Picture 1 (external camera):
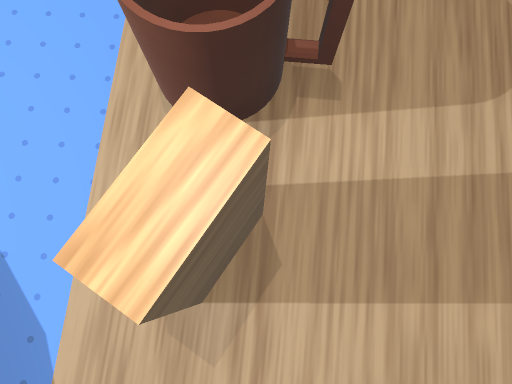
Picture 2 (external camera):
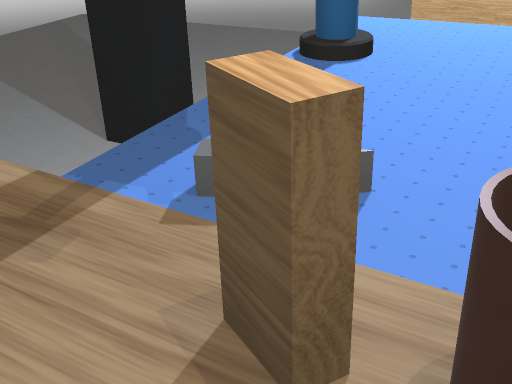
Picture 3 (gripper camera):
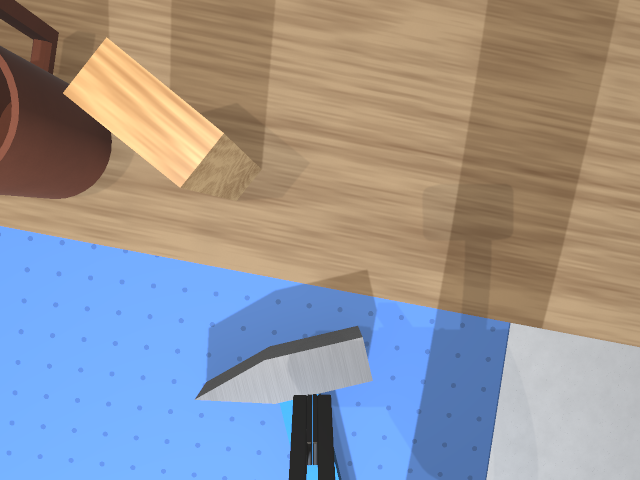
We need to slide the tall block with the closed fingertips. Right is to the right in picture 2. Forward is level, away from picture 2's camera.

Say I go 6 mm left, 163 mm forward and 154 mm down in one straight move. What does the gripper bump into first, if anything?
Nothing
